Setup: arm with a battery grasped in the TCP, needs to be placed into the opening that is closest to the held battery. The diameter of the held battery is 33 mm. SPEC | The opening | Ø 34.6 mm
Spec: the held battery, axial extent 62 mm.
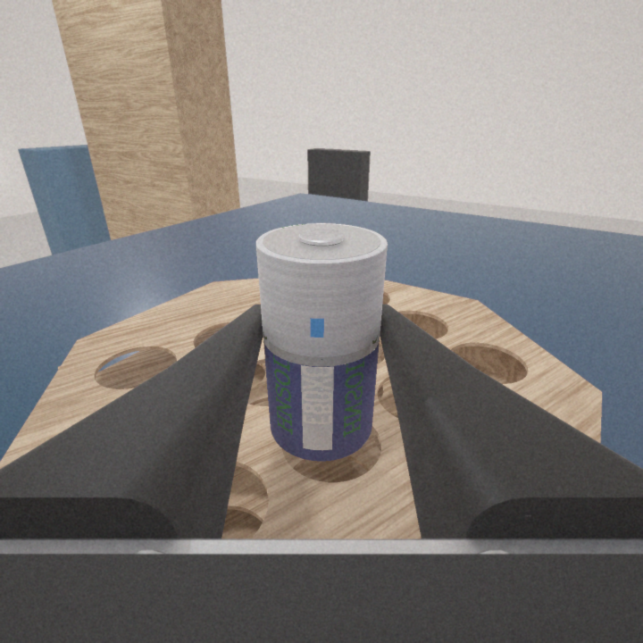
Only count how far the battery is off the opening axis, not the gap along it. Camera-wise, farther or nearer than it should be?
Nearer
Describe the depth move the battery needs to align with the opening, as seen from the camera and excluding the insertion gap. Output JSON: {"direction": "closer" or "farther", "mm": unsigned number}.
{"direction": "farther", "mm": 4.1}
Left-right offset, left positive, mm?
3.6 mm
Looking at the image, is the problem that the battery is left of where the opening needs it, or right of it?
It's left of it.
